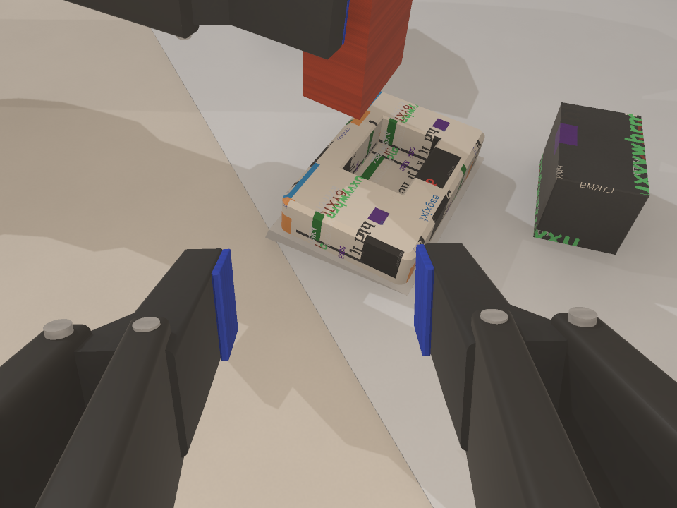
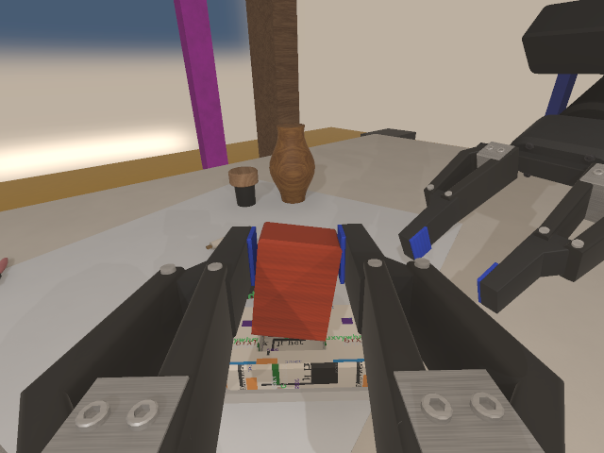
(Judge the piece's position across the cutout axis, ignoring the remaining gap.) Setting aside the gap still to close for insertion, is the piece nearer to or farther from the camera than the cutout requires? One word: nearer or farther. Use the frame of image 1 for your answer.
farther
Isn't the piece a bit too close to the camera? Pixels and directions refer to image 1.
No
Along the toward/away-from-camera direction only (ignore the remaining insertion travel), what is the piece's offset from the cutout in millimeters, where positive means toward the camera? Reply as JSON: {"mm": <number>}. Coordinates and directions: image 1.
{"mm": -7}
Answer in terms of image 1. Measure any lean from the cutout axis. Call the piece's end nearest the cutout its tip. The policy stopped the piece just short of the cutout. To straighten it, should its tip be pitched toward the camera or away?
Its tip should be pitched toward the camera.
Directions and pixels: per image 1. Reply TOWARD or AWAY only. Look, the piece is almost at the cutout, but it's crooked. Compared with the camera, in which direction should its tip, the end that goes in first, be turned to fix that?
TOWARD
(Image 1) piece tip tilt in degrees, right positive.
2
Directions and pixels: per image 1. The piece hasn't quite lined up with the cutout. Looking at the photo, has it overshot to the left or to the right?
It has overshot to the left.
